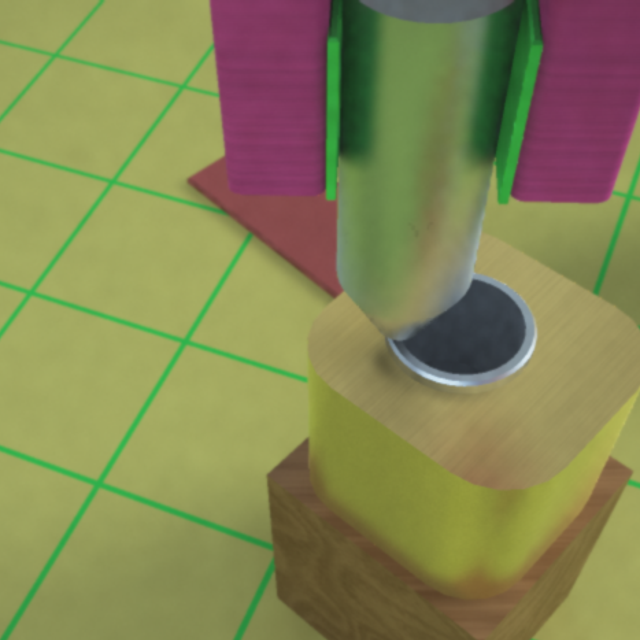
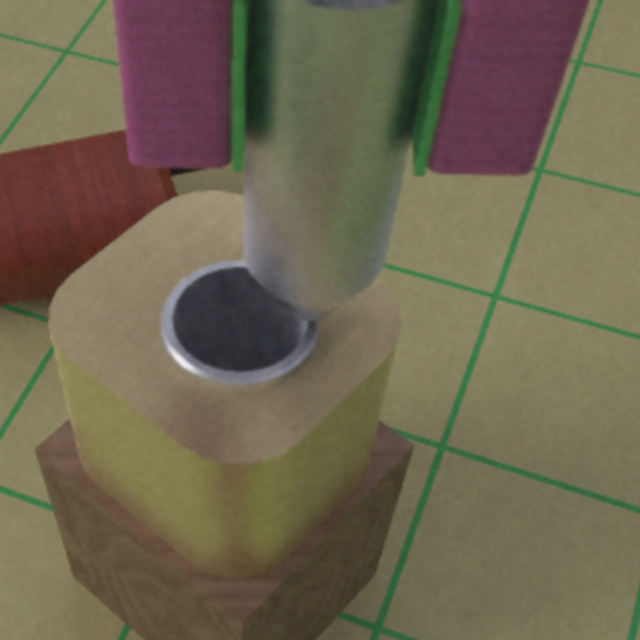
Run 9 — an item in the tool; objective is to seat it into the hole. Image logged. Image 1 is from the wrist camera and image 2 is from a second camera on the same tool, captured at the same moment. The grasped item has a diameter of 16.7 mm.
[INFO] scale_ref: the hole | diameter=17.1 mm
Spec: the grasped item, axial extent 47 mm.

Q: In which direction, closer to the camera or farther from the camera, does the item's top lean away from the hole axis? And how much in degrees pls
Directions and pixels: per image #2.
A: closer, 1°

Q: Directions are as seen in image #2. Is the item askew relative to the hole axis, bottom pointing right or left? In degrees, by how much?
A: 0°

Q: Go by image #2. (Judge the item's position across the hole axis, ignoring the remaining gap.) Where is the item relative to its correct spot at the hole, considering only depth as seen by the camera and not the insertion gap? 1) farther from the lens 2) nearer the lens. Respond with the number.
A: 1

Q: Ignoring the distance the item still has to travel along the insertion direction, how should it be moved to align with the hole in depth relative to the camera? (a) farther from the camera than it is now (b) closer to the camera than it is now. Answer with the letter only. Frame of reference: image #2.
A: b

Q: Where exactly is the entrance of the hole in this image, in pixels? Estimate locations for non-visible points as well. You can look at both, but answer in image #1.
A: [461, 324]

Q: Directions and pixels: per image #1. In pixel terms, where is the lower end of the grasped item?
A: [398, 323]

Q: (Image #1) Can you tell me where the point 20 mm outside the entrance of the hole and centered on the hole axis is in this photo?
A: [483, 208]

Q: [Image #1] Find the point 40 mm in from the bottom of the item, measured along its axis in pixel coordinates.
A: [427, 40]

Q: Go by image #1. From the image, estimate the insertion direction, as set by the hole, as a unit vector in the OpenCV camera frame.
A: [0.04, 0.52, 0.86]

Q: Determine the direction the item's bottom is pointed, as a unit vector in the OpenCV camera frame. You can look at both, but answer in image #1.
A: [0.04, 0.53, 0.84]

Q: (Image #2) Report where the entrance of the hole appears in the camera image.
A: [239, 317]

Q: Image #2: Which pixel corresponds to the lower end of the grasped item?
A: [307, 302]

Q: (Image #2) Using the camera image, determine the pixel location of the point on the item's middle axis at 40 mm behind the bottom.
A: [340, 18]

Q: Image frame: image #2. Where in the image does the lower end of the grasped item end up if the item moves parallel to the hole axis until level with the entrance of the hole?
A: [306, 310]

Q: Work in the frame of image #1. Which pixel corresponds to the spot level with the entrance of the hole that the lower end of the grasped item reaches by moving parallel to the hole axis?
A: [397, 331]
